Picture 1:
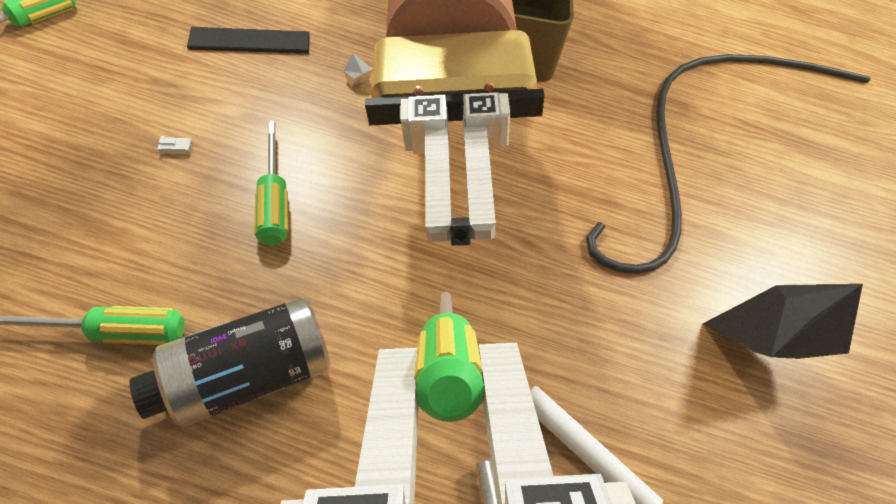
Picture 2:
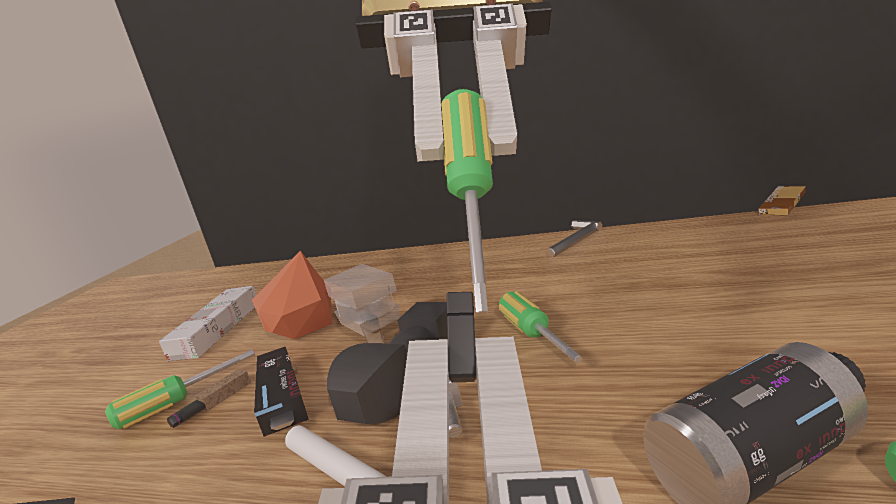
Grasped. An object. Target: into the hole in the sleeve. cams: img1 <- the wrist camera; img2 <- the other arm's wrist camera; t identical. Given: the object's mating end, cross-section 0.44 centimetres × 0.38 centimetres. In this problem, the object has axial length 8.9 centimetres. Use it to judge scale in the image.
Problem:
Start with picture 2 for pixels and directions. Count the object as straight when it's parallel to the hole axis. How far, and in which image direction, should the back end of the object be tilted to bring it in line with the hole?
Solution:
2.5° to the right
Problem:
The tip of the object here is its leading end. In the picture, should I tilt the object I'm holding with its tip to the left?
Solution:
Yes
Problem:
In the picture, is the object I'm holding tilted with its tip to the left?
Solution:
No
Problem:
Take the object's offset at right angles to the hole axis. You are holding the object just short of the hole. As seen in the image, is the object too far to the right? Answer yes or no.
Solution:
Yes
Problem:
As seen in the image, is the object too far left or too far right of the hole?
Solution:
Too far right
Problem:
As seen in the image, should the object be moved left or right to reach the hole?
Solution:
Left
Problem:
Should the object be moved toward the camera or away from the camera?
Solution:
toward the camera
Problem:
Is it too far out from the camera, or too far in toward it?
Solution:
Too far out from the camera, 24 mm.
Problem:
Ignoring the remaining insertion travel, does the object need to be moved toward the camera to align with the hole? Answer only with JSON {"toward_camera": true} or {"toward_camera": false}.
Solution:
{"toward_camera": true}
